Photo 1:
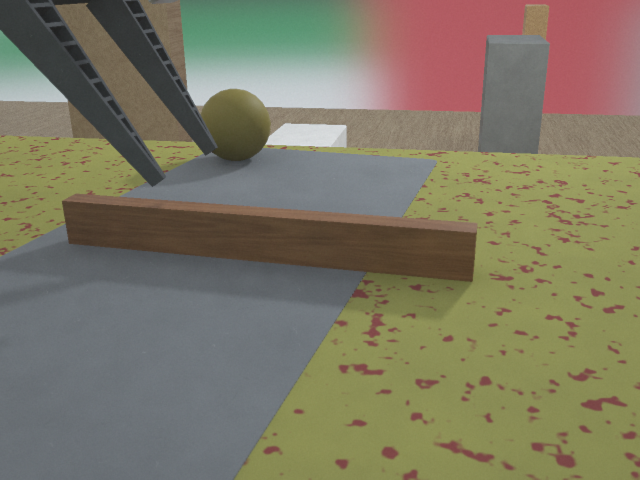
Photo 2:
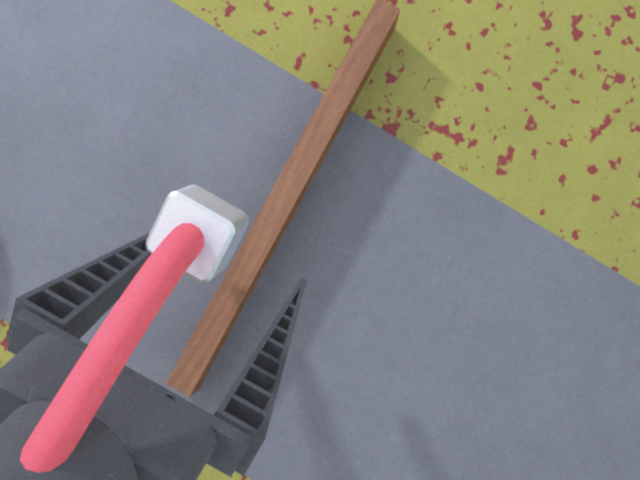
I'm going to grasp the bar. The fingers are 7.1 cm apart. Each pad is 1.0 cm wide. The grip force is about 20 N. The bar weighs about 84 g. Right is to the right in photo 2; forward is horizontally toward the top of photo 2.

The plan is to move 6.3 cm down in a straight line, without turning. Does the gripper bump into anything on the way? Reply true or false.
true
